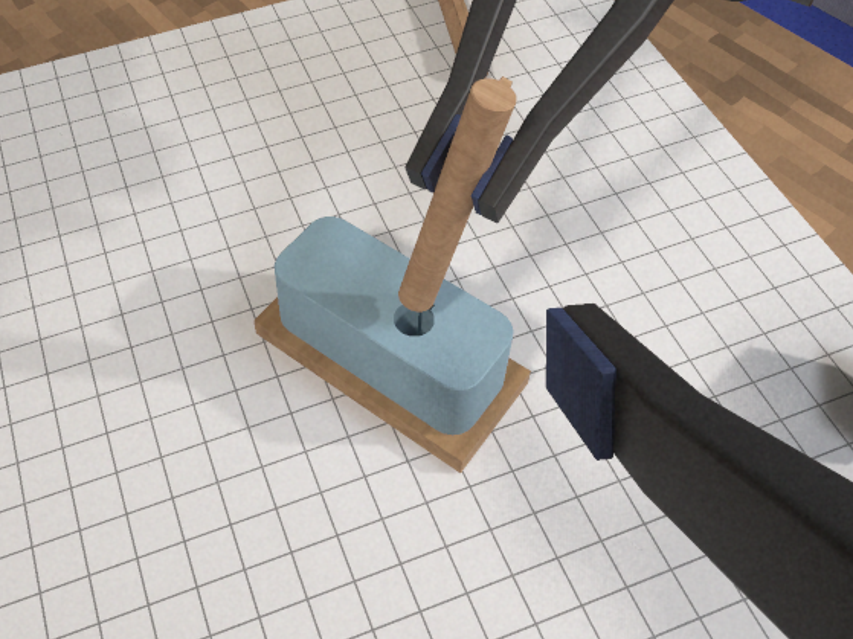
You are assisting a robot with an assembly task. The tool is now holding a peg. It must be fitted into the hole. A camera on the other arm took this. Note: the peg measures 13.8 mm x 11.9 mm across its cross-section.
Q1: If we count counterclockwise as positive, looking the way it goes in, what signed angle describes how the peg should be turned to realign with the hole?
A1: -5°
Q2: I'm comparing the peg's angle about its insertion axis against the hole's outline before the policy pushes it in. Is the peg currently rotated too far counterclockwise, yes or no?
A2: Yes.
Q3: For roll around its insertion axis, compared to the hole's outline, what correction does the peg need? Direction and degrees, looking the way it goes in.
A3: Clockwise 5°
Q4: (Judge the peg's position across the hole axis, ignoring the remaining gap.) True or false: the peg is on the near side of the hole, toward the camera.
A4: False
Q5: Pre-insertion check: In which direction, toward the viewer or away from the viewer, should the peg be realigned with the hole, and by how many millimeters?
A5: Toward the viewer, 1.0 mm
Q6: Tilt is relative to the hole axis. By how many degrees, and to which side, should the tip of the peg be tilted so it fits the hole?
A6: 10° to the right
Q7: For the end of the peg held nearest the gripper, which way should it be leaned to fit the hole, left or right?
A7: left
